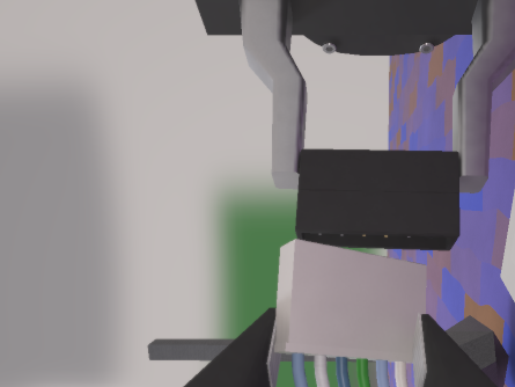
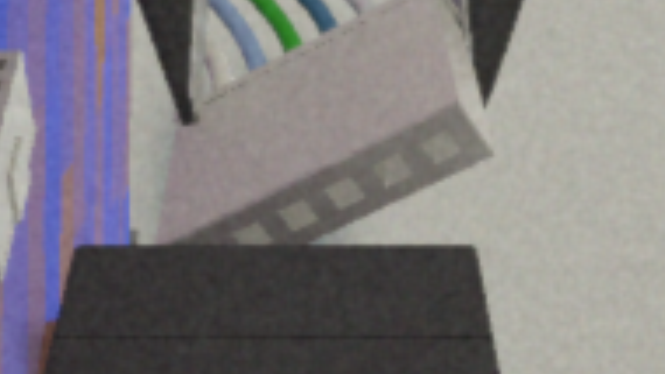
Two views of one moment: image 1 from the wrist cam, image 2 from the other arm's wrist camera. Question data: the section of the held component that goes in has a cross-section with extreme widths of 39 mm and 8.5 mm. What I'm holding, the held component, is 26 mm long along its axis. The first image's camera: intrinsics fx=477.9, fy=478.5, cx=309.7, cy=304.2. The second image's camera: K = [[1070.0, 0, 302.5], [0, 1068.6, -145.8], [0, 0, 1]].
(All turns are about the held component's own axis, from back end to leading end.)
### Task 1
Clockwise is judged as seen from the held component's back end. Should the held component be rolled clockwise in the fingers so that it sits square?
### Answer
No
